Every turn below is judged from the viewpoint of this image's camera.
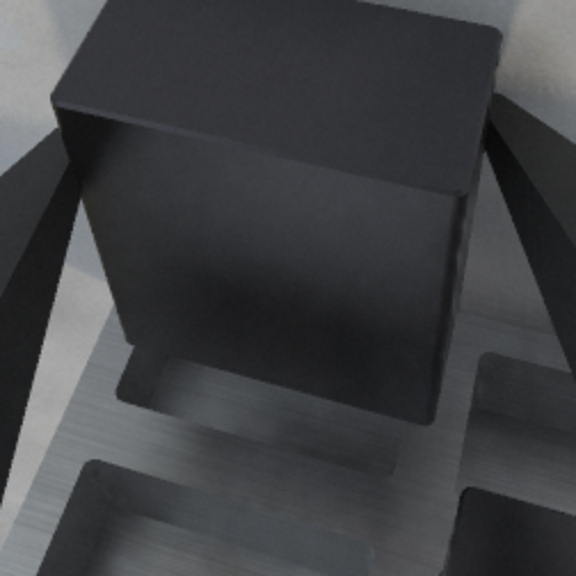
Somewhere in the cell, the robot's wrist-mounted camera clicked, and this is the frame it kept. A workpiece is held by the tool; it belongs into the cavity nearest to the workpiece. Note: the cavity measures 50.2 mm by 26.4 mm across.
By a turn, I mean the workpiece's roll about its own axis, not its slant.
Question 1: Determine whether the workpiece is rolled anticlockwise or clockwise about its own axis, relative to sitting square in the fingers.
Clockwise
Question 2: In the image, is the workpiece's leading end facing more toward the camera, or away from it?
Away
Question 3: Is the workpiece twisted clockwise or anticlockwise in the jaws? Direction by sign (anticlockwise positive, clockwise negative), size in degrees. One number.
-20
